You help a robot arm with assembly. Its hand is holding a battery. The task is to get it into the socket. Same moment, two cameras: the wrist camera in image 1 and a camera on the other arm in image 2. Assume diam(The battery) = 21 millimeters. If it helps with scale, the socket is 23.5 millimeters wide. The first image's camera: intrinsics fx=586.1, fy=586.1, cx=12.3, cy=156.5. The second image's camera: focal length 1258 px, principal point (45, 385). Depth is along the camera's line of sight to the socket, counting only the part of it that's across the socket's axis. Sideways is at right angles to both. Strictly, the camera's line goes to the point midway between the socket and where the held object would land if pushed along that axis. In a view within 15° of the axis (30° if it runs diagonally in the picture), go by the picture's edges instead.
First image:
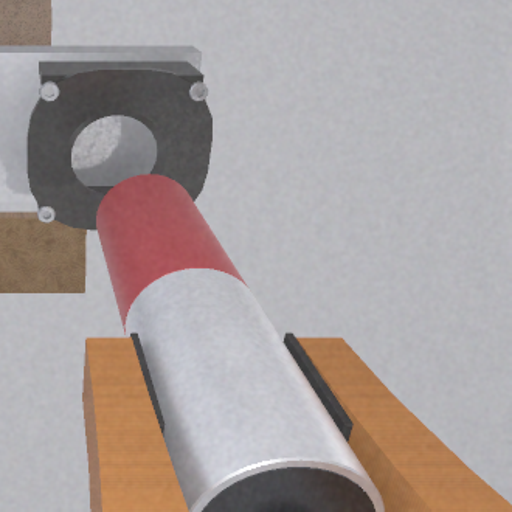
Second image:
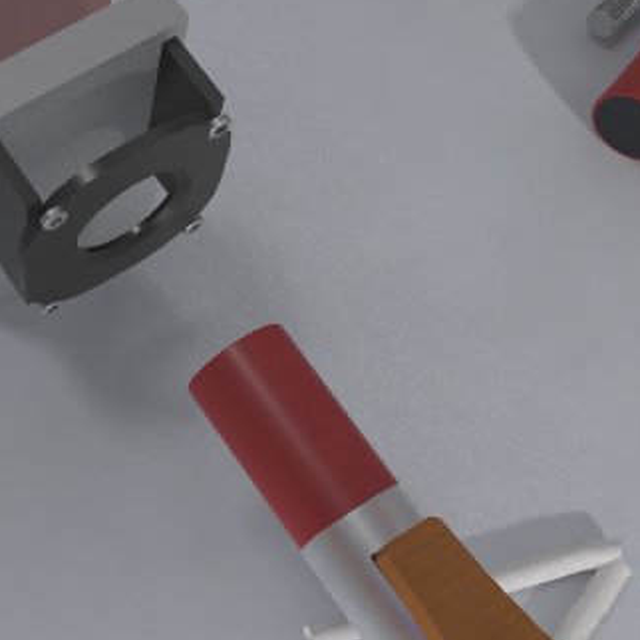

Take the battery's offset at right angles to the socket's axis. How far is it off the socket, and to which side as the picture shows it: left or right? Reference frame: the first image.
0.8 mm to the right
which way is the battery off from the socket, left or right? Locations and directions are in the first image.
right
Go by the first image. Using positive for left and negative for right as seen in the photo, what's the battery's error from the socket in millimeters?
-0.8 mm
